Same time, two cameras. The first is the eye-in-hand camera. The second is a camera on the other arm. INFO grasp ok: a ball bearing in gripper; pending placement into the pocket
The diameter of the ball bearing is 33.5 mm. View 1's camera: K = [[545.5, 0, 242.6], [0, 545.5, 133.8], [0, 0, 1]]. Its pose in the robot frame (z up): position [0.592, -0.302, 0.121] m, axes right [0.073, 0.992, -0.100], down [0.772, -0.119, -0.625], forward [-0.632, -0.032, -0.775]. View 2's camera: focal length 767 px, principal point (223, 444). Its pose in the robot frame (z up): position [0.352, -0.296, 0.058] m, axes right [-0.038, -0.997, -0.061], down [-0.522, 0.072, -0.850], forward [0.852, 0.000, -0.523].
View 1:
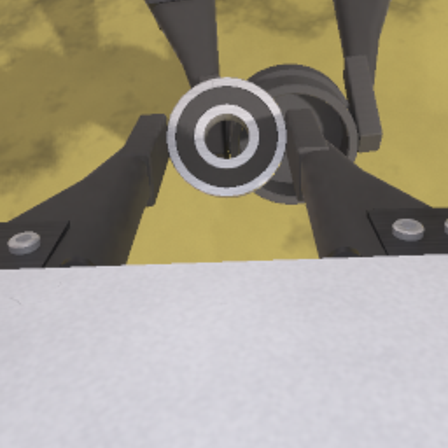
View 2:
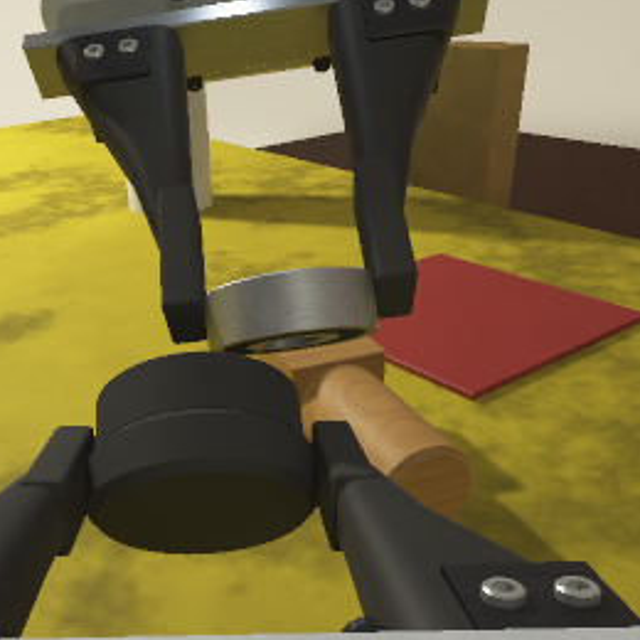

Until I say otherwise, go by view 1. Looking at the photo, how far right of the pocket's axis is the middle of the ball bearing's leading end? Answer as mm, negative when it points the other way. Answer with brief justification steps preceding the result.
Leading end at (227, 141), pocket at (293, 147)
Gap along the axis ≈ 8.7 mm
Pushed straight in, it lands at (228, 131)
Its miss has a component of 63.4 px left
Scale that way ≈ 3.2 px/mm
Offset = 63.4 / 3.2 = 19.8 mm
=> -19.8
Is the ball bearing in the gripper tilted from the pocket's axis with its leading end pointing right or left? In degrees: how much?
3 degrees left
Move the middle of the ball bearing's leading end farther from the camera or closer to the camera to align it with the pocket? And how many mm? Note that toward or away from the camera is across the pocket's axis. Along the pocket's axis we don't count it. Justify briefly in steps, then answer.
View 1: leading end at (227, 141), pocket at (293, 147)
View 2: leading end at (293, 342), pocket at (198, 407)
Let g be the gap along the axis, d the offset away from view 1's camera, and s the offset to the right in view 1
s ≈ -19.8 mm
In view 1 it looks -6.8 mm out along the axis: 0.37 g + 0.92 d + 0.14 s = -6.8
In view 2 it looks 11.8 mm out along the axis: 0.86 g - 0.5 d - 0.02 s = 11.8
Solving: g = 8.7 mm, d = -7.9 mm
=> 7.9 mm farther
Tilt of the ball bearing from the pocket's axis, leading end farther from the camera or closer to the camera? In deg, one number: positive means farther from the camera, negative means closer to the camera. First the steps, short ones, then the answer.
Leading end at (227, 141)
10 mm back along its center line: (226, 136)
If it were straight, that would be at (227, 153)
The difference has a component of 15.6 px closer to the camera
At about 3.37 px/mm, that's 15.6 / 3.37 = 4.6 mm
Its rear end leans asin(4.6 / 10) = 27° that way, so its leading end points farther from the camera
=> 27
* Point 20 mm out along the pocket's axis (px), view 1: (300, 173)
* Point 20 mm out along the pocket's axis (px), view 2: (193, 326)
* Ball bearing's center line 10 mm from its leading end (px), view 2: (287, 292)
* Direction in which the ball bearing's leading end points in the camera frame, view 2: [0.12, 0.99, 0.01]
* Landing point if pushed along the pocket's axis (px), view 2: (298, 379)
